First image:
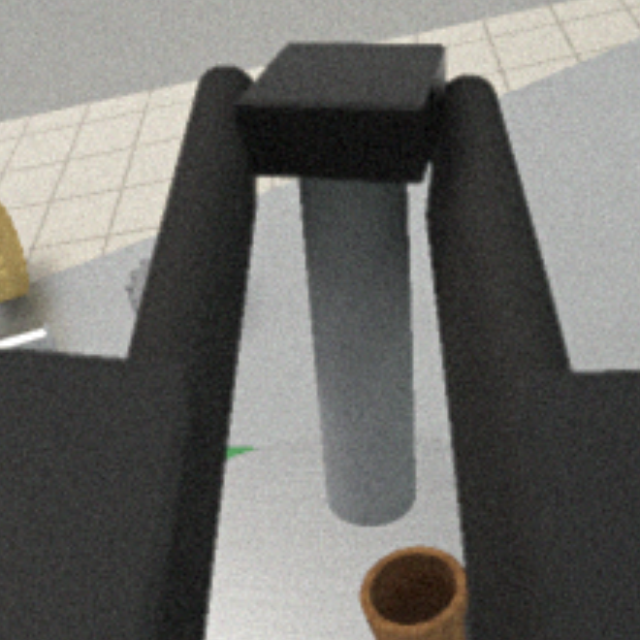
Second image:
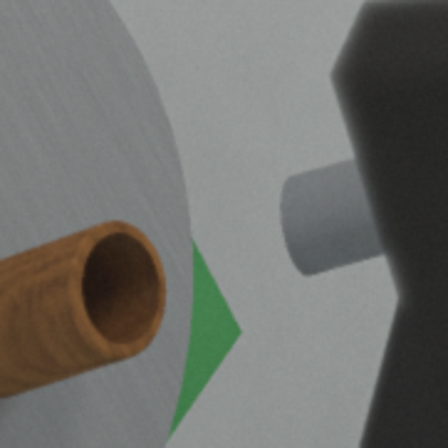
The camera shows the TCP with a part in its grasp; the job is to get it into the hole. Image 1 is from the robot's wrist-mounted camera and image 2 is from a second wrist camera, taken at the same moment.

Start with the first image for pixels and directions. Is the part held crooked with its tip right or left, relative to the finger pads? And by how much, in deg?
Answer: Right, 6°

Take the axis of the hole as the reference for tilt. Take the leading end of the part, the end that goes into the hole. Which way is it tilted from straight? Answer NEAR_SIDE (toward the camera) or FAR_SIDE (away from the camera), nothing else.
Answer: NEAR_SIDE

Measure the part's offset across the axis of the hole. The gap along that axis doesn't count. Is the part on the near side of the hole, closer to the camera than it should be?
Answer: Yes

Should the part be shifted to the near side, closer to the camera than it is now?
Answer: No
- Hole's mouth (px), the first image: [412, 588]
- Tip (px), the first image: [371, 495]
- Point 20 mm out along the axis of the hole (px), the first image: [390, 521]
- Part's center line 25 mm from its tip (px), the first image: [363, 356]
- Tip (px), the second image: [300, 225]
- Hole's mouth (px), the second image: [122, 287]
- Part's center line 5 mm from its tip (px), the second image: [338, 214]
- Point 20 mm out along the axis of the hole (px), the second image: [249, 243]
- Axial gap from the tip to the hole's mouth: 29 mm
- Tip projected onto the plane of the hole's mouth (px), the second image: [112, 290]
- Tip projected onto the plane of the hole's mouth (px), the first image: [406, 597]

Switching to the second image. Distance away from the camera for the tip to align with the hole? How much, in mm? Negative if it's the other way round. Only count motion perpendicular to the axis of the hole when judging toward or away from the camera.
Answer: +2
